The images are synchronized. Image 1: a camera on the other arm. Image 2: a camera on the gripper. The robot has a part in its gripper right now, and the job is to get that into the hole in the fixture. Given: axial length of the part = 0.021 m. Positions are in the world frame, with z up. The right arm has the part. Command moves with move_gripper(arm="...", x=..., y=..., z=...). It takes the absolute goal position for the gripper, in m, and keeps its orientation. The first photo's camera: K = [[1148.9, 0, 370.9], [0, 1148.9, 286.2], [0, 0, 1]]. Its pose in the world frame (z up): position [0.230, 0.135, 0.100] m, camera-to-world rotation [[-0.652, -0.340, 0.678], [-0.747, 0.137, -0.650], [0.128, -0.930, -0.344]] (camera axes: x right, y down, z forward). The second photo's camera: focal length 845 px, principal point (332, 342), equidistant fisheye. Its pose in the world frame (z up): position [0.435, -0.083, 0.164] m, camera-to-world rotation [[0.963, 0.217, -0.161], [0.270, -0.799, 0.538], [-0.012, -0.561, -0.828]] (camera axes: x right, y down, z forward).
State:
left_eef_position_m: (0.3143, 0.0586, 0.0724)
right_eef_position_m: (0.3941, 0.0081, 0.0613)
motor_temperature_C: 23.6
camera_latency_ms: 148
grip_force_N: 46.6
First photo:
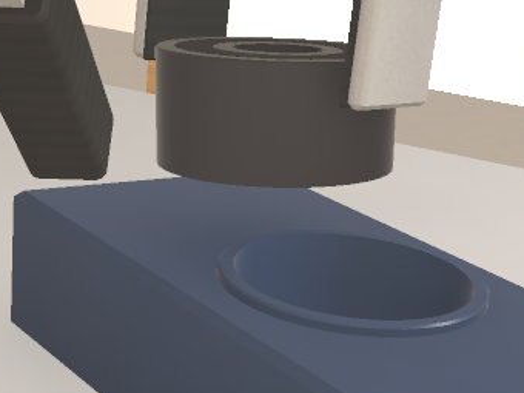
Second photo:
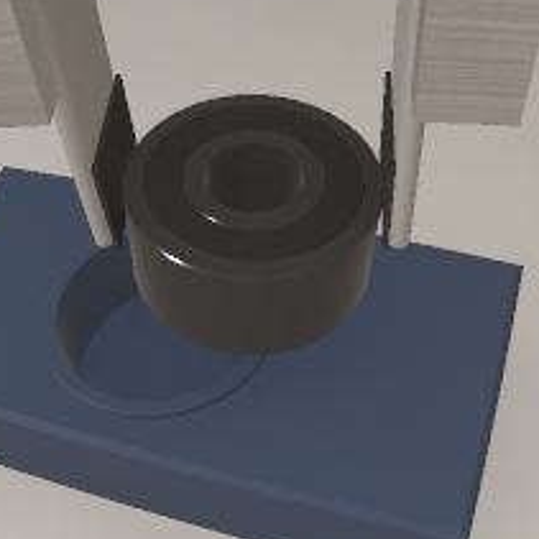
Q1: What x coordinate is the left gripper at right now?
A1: 0.3143 m
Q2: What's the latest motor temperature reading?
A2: 23.6 C
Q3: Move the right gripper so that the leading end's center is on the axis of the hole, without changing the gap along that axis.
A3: move_gripper(arm="right", x=0.3747, y=0.0029, z=0.0613)
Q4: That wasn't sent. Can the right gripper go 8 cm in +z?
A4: move_gripper(arm="right", x=0.3941, y=0.0081, z=0.1413)
